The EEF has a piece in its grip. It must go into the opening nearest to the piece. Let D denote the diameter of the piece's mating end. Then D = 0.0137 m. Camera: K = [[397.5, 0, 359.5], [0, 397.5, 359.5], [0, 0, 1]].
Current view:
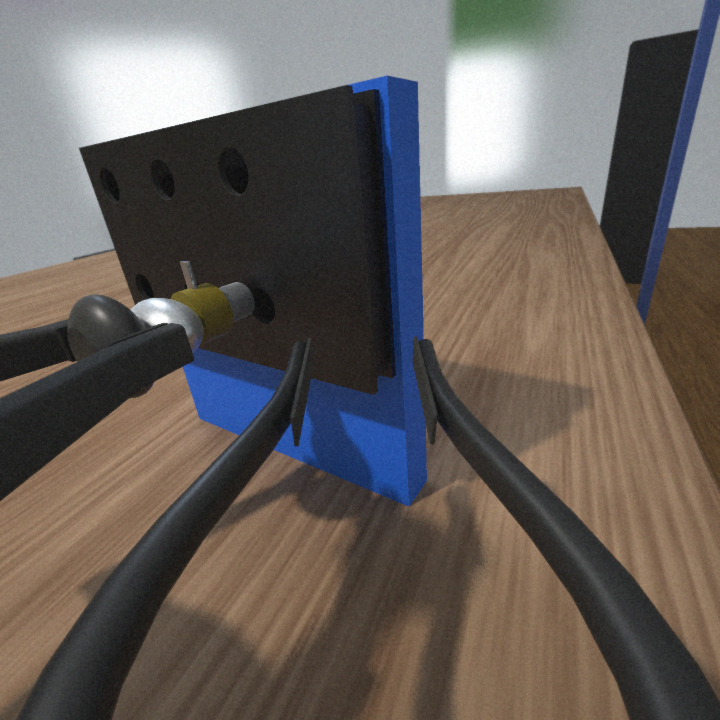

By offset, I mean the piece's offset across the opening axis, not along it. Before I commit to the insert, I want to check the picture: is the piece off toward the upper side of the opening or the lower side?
It's off toward the upper side in the picture.
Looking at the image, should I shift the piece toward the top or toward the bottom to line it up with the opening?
Shift it toward the bottom of the image.
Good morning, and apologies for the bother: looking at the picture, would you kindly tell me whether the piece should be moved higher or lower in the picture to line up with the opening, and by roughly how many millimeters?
Lower, by 5.2 mm
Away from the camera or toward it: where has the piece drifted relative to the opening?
Away from it
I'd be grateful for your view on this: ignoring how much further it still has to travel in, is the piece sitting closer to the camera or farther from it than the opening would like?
farther
